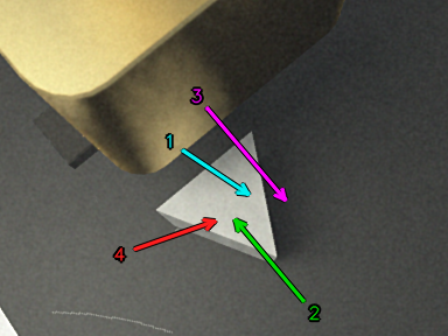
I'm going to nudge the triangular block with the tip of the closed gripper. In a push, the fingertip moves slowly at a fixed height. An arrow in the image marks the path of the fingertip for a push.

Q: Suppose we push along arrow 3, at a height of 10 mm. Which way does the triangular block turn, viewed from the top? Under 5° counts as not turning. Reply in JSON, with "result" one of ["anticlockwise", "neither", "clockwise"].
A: {"result": "clockwise"}
